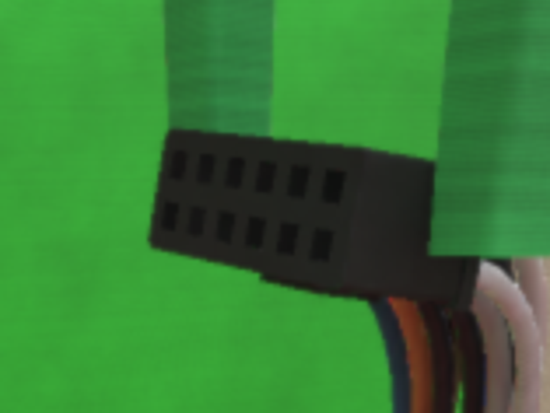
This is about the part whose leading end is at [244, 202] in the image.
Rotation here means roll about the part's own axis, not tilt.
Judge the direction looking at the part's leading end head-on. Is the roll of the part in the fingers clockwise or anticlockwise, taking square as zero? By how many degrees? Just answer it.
6° clockwise
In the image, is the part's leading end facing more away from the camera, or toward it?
toward
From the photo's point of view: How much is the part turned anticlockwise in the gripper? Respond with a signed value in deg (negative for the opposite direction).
-6
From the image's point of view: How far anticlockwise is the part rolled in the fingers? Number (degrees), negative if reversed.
-6
